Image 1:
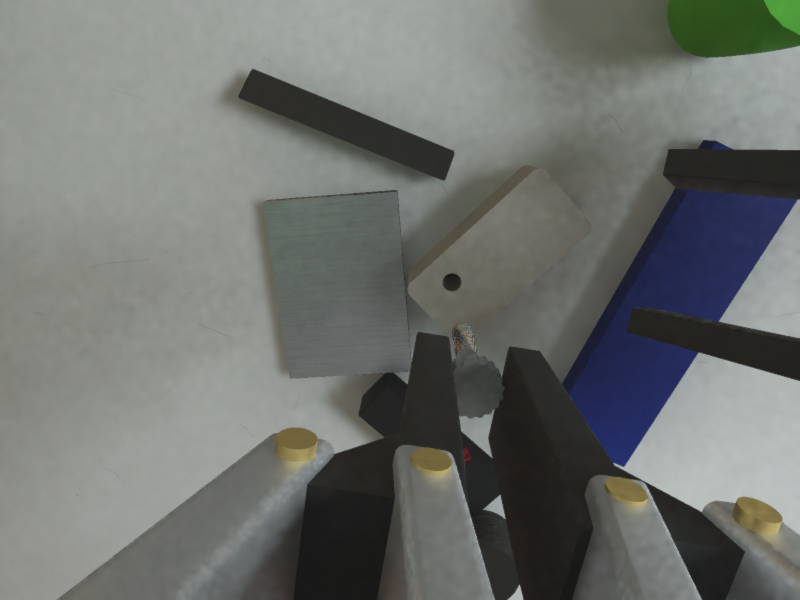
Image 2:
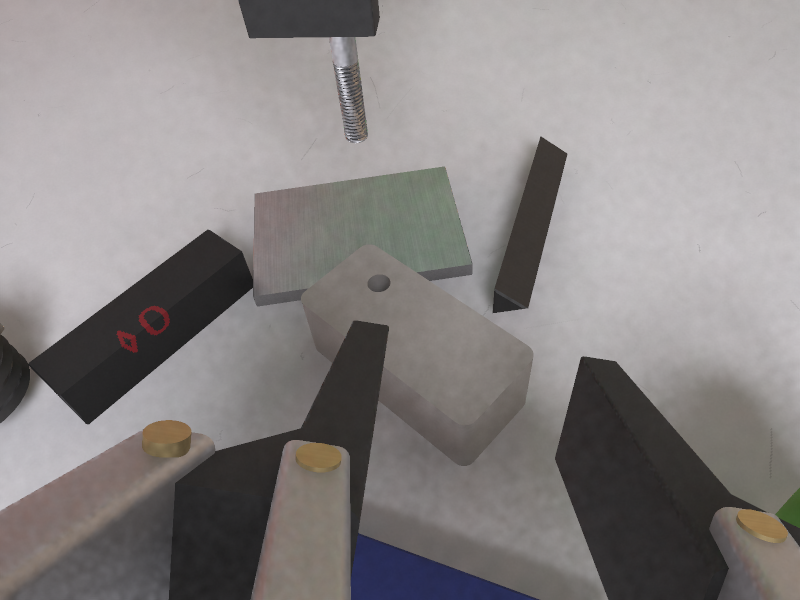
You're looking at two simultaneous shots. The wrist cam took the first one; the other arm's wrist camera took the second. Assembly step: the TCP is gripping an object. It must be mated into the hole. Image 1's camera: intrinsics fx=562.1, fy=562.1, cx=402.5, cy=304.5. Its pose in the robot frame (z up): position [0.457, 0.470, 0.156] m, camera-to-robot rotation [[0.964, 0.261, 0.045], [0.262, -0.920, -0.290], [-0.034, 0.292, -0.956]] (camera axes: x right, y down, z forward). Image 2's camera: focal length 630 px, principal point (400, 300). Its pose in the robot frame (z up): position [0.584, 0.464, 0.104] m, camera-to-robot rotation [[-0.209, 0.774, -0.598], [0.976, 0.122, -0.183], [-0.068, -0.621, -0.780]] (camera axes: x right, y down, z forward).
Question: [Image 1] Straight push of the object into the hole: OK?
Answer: Yes. It's lined up and straight, so push it straight in.
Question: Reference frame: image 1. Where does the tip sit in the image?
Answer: (461, 331)
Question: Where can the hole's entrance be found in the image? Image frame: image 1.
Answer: (452, 282)
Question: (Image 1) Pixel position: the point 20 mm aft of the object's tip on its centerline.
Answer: (467, 362)
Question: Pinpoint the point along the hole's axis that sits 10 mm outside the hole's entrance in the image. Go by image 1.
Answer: (453, 290)
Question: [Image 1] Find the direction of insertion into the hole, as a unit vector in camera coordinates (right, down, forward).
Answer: [0.03, -0.29, 0.96]
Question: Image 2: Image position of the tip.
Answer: (356, 136)
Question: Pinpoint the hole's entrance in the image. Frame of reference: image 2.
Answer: (378, 283)
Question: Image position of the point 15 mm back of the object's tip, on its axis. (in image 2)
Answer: (347, 72)
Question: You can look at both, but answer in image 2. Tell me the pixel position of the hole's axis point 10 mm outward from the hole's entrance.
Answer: (375, 258)
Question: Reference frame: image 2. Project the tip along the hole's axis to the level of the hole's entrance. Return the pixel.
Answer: (378, 283)
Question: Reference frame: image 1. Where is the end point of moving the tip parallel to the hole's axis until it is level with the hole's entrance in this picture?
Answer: (452, 282)
